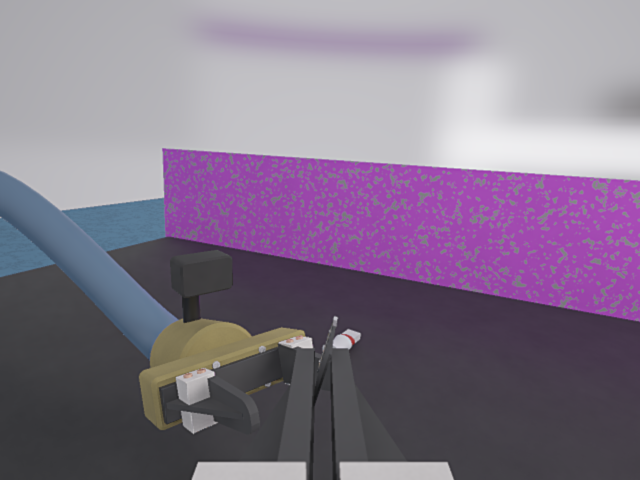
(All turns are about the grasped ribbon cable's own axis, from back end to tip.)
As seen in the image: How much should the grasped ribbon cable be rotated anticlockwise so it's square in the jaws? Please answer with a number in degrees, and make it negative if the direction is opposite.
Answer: +18
